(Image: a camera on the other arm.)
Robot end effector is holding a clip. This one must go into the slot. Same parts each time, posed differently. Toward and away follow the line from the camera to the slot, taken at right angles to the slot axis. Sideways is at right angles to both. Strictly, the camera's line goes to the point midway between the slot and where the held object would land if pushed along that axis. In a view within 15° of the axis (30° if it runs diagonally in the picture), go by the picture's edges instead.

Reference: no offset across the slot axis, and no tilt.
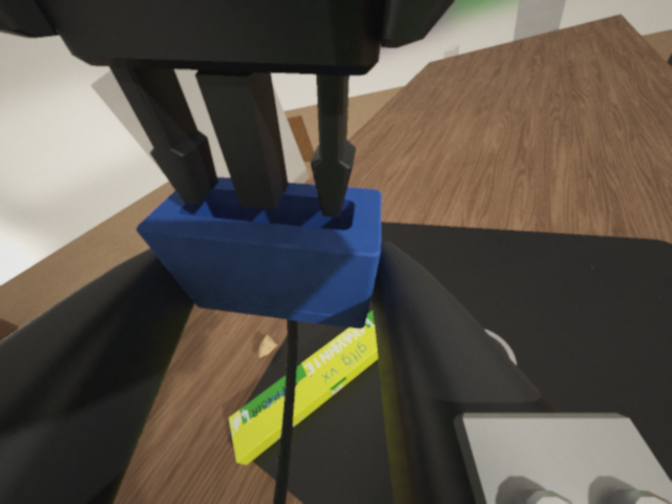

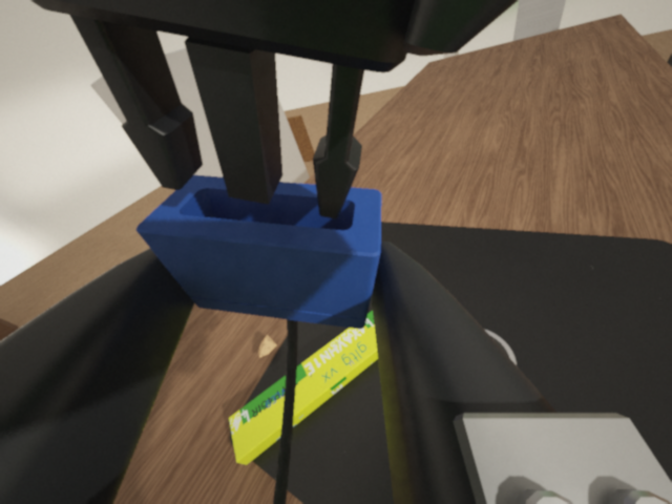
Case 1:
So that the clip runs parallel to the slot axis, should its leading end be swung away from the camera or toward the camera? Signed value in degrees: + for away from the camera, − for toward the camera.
-6
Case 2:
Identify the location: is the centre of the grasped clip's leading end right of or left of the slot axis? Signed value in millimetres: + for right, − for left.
-1.0
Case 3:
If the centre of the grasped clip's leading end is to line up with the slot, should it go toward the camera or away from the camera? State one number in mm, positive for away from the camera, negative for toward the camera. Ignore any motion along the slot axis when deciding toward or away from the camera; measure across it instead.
+2.0
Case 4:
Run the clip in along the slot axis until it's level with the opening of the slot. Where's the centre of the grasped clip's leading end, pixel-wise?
(265, 214)
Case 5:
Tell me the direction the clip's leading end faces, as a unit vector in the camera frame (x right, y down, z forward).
[-0.12, 0.62, 0.78]

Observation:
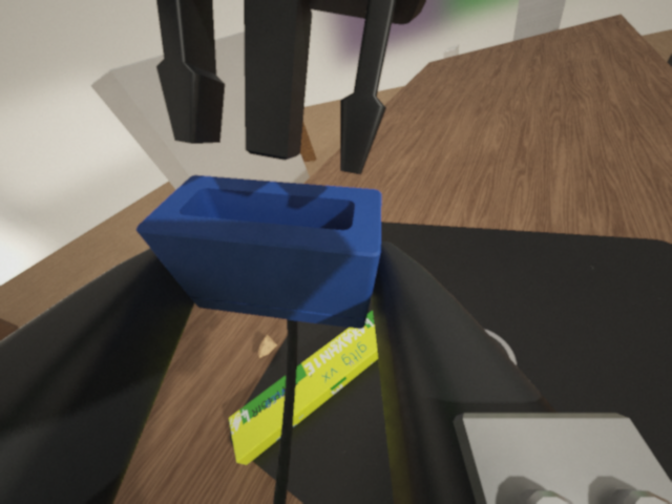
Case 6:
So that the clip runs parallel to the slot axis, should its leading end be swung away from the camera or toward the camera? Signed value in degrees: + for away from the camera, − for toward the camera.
+17
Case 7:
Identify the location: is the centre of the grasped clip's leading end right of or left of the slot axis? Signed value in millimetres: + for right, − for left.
+2.8
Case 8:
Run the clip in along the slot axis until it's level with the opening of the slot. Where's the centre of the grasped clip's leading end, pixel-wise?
(284, 206)
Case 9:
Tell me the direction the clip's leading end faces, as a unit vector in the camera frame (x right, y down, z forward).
[-0.16, 0.88, 0.45]

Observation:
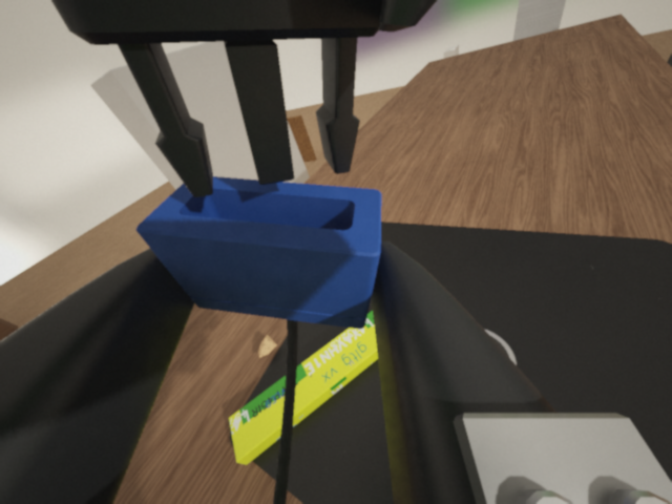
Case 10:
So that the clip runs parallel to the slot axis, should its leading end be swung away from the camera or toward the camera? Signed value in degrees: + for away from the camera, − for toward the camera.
0
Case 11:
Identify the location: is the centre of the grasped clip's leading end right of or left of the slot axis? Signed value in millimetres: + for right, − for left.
+2.3
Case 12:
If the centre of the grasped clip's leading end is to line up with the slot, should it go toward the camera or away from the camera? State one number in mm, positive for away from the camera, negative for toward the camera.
-4.2
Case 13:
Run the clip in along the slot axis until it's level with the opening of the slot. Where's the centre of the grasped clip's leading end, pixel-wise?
(278, 192)
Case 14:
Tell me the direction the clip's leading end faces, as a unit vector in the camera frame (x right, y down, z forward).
[-0.01, 0.68, 0.73]

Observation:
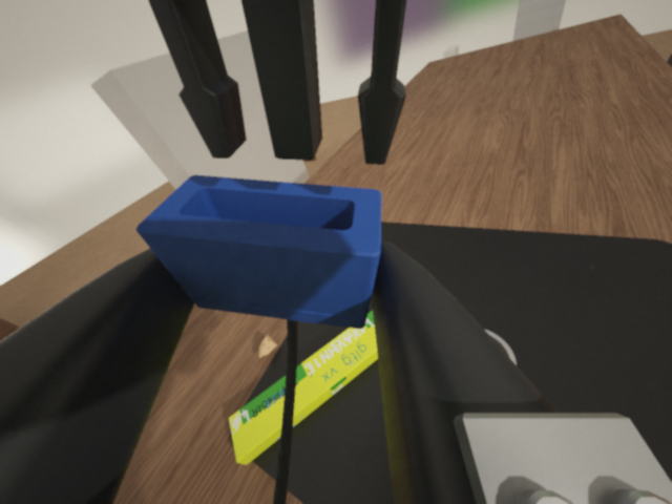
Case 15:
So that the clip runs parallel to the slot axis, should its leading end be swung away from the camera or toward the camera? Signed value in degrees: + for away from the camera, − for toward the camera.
+1
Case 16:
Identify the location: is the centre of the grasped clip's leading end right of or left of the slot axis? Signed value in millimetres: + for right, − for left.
+7.0
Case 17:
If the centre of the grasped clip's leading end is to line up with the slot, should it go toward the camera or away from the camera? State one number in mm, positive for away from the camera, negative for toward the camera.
-1.2
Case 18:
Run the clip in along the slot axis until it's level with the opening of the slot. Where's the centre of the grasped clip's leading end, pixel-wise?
(305, 198)
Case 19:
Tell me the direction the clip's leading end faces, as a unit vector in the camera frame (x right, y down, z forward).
[0.02, 0.69, 0.73]

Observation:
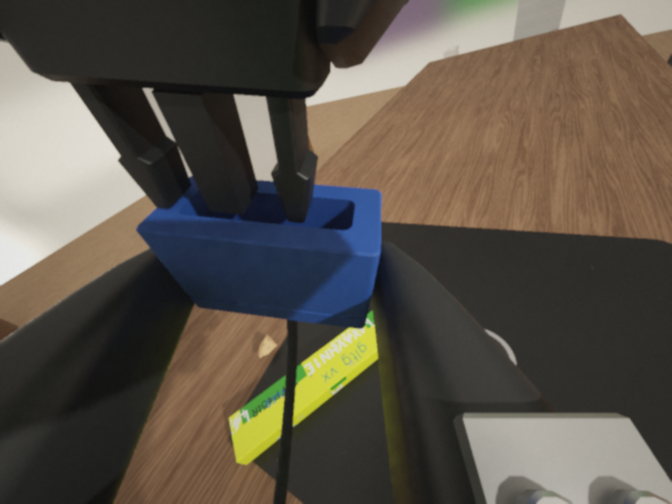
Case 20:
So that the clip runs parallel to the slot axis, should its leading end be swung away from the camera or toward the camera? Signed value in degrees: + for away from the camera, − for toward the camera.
-3
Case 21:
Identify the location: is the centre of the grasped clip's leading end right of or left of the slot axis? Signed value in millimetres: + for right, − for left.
-5.2
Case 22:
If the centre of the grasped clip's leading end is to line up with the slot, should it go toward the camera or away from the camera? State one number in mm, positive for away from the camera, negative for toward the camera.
-3.2
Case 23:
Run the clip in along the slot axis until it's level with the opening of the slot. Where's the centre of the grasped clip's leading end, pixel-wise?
(237, 204)
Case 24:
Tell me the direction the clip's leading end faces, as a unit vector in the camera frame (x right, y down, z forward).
[-0.02, 0.65, 0.76]

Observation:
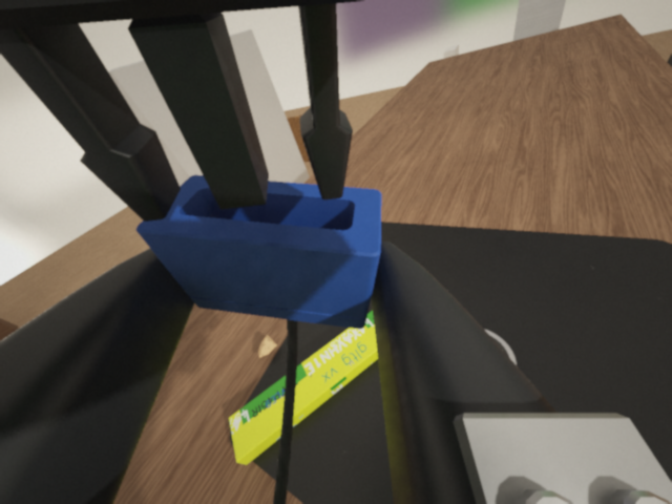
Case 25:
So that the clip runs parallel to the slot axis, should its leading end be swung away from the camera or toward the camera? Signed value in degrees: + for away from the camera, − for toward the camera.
0
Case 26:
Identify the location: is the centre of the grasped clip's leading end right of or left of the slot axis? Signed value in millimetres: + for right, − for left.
-2.6
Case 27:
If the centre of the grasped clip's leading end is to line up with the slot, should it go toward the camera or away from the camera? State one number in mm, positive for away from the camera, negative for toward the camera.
+5.1
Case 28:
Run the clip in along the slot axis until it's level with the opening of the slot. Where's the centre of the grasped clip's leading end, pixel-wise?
(258, 227)
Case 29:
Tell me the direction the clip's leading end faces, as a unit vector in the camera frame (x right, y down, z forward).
[0.05, 0.66, 0.75]

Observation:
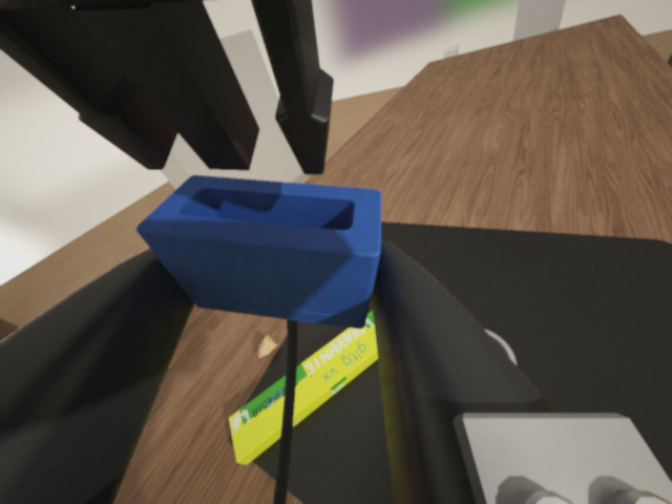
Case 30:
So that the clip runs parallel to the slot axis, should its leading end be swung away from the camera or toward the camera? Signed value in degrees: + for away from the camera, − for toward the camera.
-20
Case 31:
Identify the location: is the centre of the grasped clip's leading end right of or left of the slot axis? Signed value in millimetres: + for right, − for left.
-2.6
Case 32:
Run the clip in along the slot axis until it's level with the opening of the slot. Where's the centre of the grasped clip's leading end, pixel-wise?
(253, 208)
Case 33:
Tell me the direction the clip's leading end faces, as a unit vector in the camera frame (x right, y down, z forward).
[0.07, 0.34, 0.94]
